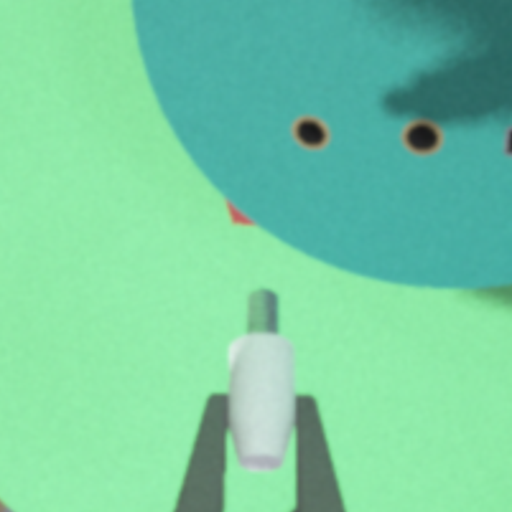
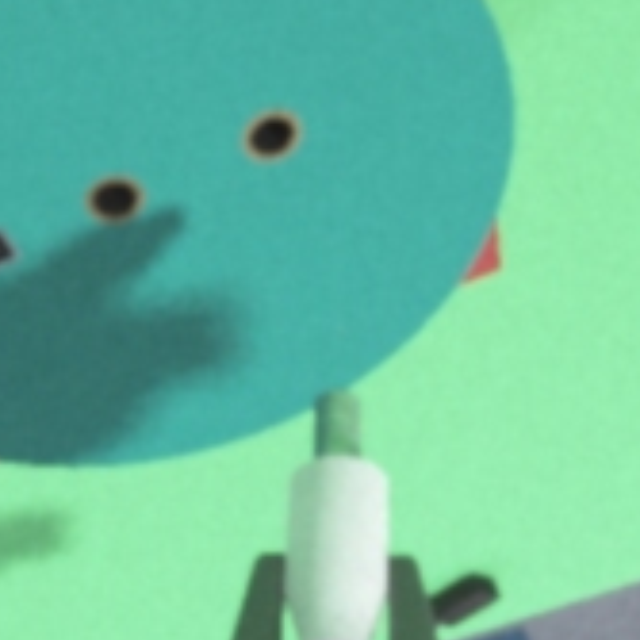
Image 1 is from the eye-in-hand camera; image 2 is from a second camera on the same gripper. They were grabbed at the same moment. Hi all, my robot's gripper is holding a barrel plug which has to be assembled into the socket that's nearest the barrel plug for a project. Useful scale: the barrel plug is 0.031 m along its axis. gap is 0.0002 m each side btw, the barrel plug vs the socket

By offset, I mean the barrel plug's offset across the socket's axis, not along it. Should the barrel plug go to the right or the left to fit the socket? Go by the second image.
It should go to the right.
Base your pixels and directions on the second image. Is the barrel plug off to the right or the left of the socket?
It's off to the left.
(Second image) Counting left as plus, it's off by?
2.8 mm
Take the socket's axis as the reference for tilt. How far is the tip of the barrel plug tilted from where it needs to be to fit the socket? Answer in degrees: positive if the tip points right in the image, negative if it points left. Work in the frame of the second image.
+16°
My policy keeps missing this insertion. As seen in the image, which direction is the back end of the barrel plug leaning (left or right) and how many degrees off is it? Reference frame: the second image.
Left, 16 degrees
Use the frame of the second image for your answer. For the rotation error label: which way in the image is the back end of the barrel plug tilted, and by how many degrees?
Left, 16°
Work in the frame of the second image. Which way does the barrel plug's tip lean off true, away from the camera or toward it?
Away
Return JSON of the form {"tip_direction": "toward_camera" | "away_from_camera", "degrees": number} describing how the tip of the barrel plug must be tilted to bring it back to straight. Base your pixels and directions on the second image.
{"tip_direction": "toward_camera", "degrees": 5}
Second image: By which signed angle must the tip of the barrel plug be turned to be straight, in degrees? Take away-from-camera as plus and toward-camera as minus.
-5°
